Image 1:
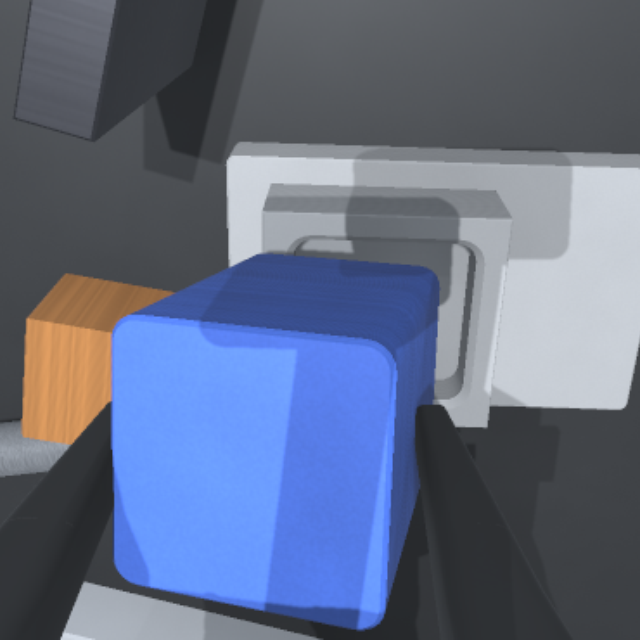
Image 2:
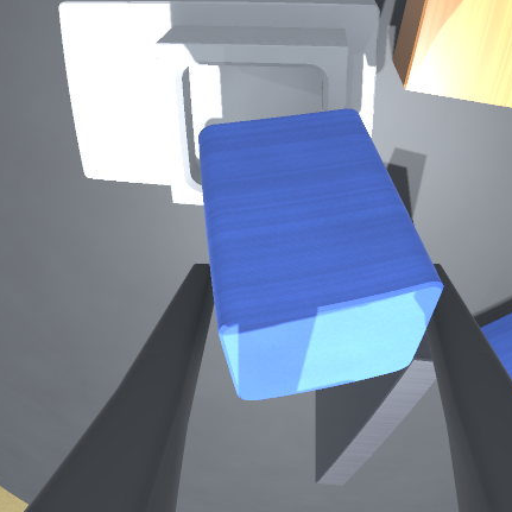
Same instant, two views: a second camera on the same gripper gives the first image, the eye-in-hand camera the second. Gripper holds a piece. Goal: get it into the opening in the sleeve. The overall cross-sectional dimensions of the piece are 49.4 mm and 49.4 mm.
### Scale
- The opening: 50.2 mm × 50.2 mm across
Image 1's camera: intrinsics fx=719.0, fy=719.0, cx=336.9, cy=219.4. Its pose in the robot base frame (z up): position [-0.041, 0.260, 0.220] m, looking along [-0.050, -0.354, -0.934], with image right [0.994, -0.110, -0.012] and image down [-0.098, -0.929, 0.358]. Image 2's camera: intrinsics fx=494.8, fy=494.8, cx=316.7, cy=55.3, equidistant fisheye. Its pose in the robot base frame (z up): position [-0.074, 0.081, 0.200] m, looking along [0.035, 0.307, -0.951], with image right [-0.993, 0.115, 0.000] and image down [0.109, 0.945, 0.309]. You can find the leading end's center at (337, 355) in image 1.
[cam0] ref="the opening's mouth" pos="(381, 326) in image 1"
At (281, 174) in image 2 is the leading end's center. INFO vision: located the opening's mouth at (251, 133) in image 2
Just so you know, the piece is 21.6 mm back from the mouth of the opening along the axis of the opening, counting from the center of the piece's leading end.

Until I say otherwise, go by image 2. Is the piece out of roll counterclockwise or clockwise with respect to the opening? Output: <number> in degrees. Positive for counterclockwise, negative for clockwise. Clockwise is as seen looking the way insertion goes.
1
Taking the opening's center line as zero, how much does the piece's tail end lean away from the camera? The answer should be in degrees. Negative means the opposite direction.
11
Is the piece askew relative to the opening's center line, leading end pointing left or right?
left
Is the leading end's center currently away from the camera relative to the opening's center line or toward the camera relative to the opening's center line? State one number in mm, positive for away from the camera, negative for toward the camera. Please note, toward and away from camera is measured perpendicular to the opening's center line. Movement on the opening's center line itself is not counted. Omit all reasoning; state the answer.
1.3
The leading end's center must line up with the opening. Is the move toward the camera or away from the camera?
toward
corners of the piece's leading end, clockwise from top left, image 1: (250, 254), (437, 270), (427, 458), (246, 432)
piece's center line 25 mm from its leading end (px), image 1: (309, 389)
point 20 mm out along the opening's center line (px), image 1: (384, 365)
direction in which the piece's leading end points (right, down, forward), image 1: [0.24, -0.12, 0.96]
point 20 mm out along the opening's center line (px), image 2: (244, 161)
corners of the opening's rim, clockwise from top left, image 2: (179, 66), (323, 69), (319, 193), (190, 187)
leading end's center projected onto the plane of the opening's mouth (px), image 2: (285, 143)
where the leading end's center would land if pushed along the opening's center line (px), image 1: (338, 314)
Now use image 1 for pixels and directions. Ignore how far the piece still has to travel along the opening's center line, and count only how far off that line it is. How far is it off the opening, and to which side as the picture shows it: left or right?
11.9 mm to the left
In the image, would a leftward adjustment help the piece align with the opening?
No
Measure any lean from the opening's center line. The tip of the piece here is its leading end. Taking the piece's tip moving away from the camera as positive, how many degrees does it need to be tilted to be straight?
-14°
